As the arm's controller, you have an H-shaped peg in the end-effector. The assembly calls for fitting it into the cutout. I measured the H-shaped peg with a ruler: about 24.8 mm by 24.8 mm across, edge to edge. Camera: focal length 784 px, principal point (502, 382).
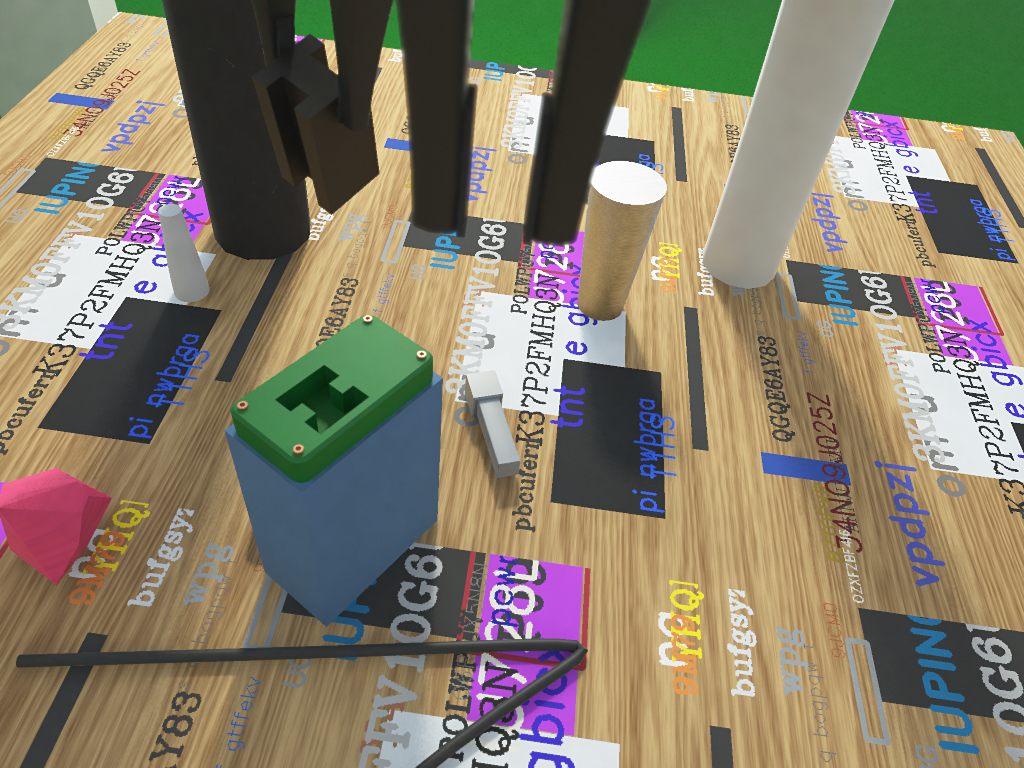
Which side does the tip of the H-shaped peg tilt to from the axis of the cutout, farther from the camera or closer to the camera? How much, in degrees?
farther, 18°
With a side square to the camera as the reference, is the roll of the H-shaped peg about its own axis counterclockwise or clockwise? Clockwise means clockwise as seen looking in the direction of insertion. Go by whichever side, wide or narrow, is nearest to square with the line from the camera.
counterclockwise
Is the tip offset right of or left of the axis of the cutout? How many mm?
right, 13 mm
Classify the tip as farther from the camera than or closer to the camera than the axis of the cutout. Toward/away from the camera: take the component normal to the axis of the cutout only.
farther
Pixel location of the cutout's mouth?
(322, 398)
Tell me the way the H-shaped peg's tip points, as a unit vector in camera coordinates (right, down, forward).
[-0.06, 0.41, 0.91]
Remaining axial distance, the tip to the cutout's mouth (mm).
95 mm
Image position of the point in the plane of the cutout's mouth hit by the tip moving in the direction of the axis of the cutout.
(347, 357)
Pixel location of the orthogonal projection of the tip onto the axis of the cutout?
(298, 215)
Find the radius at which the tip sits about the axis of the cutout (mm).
26 mm
